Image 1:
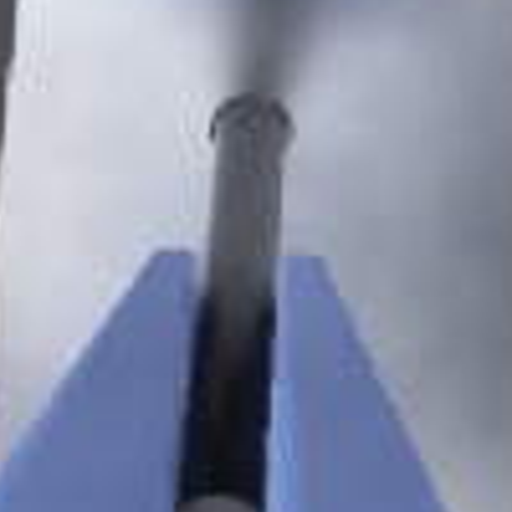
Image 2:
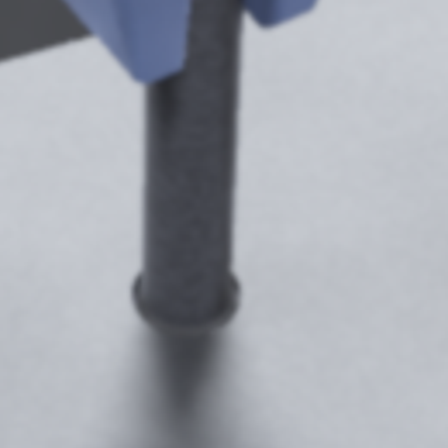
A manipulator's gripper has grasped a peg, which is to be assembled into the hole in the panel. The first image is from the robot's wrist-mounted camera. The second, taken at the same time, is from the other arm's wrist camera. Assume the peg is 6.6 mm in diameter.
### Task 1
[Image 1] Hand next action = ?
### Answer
It's lined up and straight, so slide it straight in.
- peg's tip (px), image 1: (251, 131)
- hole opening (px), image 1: (251, 130)
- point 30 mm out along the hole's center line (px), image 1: (236, 321)
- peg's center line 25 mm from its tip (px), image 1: (239, 286)
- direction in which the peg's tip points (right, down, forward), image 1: [0.04, -0.67, 0.74]
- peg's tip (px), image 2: (186, 292)
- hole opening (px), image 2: (186, 294)
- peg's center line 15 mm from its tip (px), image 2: (190, 151)
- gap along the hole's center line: 0 mm
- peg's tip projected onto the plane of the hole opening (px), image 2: (186, 294)
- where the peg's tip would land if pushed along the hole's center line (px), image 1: (251, 130)
